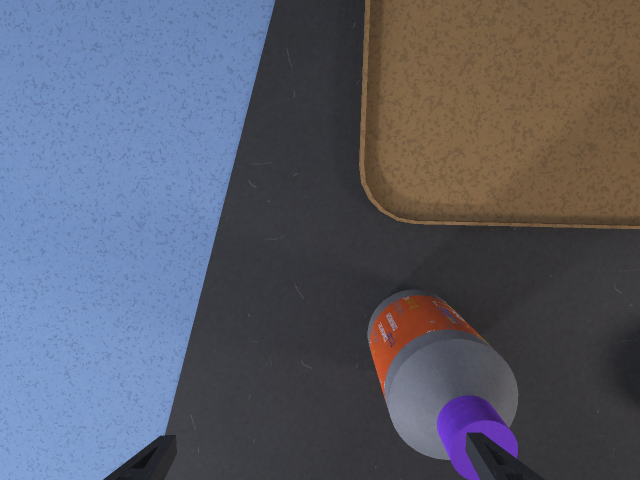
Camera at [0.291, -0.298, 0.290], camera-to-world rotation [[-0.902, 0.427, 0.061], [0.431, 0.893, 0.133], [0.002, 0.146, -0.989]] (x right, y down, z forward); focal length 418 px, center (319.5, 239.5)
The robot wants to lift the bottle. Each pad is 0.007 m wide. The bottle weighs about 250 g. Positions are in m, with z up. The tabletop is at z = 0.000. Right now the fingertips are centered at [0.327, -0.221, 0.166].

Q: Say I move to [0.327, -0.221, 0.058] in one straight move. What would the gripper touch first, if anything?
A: The bottle

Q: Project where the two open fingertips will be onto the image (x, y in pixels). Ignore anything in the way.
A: [239, 327] and [401, 325]

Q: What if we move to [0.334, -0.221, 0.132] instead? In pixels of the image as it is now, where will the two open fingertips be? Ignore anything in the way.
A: [189, 399] and [421, 397]
